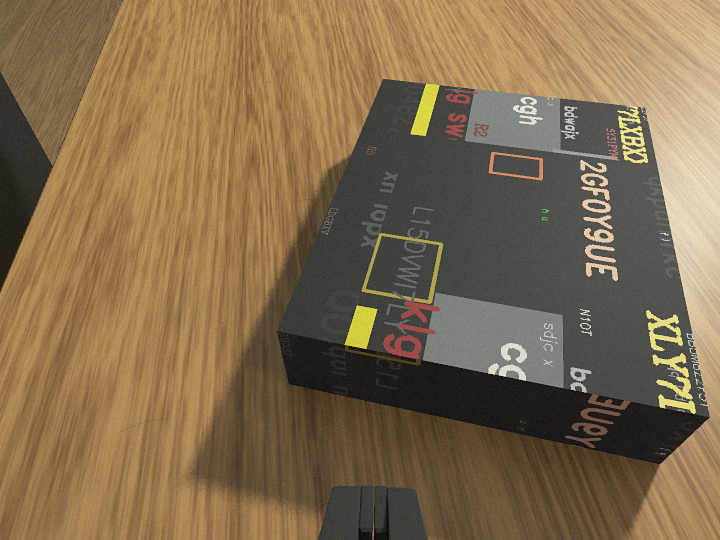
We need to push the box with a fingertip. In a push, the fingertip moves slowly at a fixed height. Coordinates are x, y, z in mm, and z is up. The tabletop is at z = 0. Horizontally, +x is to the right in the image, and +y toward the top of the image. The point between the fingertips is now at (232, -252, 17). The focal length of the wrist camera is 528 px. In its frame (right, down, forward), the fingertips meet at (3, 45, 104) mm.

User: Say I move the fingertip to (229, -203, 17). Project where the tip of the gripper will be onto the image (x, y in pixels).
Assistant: (358, 301)

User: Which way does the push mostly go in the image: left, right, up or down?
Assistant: up

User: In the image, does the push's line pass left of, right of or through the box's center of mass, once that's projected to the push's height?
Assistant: Left of it

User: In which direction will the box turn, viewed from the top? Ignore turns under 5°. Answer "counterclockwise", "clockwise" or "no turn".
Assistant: clockwise

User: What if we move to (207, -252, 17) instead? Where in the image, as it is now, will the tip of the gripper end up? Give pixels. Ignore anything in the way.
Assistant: (244, 495)

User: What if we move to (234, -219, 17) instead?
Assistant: (377, 353)

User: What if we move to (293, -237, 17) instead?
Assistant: (652, 420)

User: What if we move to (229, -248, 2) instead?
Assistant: (356, 500)
